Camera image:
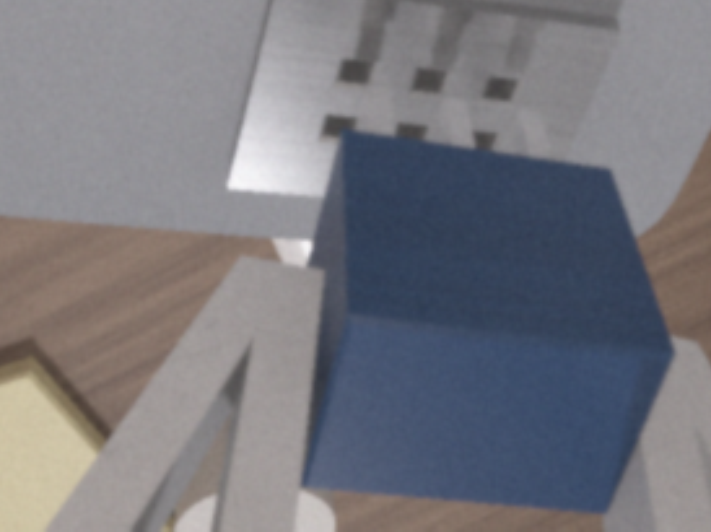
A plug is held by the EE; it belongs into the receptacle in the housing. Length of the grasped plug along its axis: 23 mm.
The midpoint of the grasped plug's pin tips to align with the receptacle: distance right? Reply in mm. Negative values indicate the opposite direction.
-1.2
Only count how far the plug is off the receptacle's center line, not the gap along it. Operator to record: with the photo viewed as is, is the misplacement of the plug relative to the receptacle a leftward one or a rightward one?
Rightward
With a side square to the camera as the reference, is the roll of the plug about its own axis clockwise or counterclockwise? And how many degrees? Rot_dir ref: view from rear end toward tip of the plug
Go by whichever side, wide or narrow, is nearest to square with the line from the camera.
Clockwise, 21°
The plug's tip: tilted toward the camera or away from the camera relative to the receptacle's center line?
Away
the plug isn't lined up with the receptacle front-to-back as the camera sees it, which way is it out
forward, toward the camera
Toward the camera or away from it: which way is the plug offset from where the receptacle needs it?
Toward
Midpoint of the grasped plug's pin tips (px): (442, 140)
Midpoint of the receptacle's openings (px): (420, 111)
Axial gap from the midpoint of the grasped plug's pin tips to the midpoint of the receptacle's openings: 3.7 mm
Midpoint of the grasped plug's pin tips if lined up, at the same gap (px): (426, 149)
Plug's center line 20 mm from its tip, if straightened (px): (485, 414)
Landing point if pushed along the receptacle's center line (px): (436, 101)
